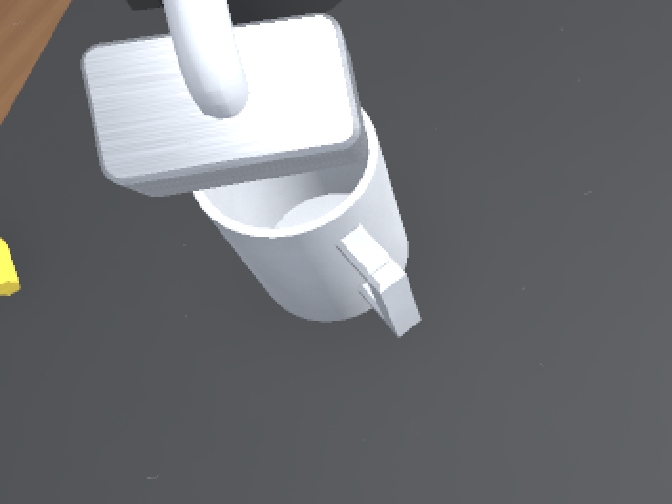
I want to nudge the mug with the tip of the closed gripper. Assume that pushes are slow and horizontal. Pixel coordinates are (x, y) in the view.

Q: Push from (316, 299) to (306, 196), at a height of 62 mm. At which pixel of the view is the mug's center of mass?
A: (324, 226)

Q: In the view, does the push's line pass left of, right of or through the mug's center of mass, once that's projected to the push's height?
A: Through it

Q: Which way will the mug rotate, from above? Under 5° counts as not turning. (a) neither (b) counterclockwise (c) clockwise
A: a
